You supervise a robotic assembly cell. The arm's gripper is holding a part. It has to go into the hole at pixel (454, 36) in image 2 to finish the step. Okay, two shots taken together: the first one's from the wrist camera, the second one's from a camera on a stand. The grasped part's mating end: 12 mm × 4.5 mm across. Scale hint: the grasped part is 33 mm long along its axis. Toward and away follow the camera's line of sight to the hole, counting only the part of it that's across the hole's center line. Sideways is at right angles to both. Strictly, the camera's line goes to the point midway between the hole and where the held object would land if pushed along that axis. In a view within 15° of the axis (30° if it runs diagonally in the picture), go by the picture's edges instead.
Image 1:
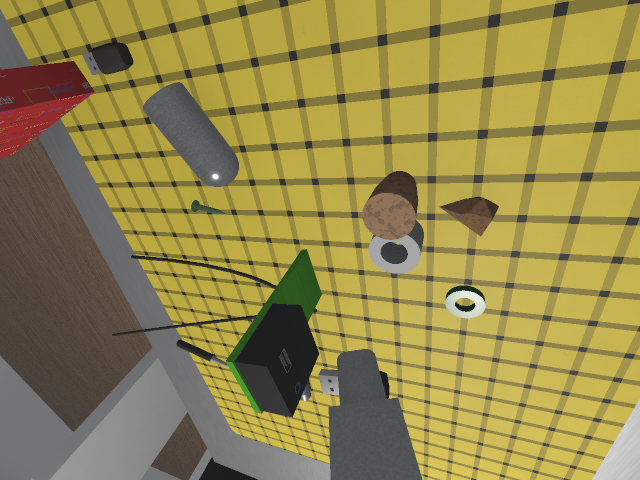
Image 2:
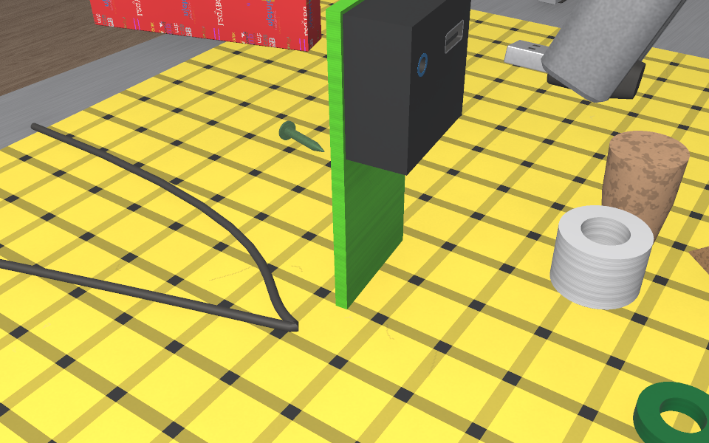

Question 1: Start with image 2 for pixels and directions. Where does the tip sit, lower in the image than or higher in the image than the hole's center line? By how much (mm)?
lower, 1.0 mm
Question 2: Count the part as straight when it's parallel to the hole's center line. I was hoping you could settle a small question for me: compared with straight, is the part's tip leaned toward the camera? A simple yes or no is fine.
Yes
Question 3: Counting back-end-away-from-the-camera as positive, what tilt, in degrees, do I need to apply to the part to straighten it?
-2 degrees
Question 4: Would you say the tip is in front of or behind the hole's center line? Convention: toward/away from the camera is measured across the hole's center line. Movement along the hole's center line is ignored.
in front
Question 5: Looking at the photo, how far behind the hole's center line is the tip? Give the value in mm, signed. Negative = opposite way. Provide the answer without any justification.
-9.3
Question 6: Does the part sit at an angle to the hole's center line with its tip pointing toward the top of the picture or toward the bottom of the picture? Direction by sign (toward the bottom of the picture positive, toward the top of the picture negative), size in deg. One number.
-3
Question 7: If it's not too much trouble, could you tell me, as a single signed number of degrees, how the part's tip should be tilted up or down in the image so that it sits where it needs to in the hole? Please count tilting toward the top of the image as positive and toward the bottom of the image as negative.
-3°
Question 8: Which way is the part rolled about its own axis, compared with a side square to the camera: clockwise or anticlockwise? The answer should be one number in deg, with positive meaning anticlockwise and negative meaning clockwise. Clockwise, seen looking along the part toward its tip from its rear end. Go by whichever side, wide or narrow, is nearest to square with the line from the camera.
11
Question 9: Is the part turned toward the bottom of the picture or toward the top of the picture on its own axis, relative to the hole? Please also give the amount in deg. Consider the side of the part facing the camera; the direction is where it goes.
up, 13°
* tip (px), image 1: (321, 381)
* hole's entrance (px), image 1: (285, 360)
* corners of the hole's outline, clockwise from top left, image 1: (283, 348), (291, 364), (287, 372), (279, 356)
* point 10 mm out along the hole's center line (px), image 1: (302, 363)
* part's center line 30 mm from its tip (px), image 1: (380, 386)
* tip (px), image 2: (511, 50)
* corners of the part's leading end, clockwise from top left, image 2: (507, 45), (519, 39), (515, 55), (503, 62)
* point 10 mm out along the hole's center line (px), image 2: (487, 42)
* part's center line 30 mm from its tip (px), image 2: (625, 78)
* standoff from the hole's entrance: 19.6 mm
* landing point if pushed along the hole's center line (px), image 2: (442, 38)
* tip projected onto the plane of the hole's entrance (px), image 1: (288, 376)
